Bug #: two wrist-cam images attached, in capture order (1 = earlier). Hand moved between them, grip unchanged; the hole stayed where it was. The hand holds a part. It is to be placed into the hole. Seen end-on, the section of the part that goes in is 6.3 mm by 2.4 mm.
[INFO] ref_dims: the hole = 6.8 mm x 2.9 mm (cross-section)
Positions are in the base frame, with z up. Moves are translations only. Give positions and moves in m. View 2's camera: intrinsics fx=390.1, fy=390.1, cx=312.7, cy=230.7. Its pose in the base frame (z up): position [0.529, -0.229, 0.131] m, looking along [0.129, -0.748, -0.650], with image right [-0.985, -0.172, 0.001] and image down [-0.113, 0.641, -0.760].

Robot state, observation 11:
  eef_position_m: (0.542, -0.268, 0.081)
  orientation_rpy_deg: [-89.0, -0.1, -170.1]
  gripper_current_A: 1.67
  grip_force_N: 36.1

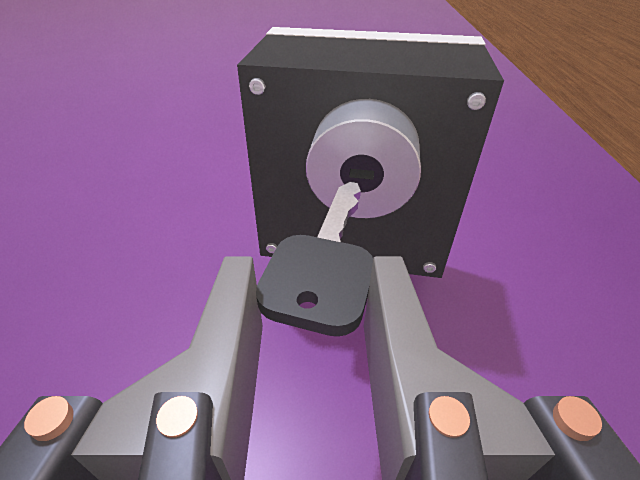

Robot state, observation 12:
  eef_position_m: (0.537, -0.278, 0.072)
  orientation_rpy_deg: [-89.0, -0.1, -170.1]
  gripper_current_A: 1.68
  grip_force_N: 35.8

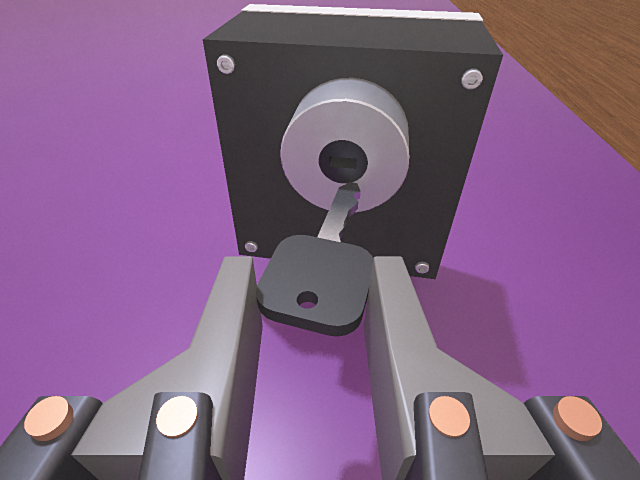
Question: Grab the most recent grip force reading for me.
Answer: 35.8 N
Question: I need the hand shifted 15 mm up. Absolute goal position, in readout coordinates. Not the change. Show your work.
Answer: Now at (0.537, -0.278, 0.072)
Move by (0.000, 0.000, 0.015)
x: 0.537 + 0.000 = 0.537
y: -0.278 + 0.000 = -0.278
z: 0.072 + 0.015 = 0.087
=> (0.537, -0.278, 0.087)
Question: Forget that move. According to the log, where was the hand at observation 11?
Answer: (0.542, -0.268, 0.081)
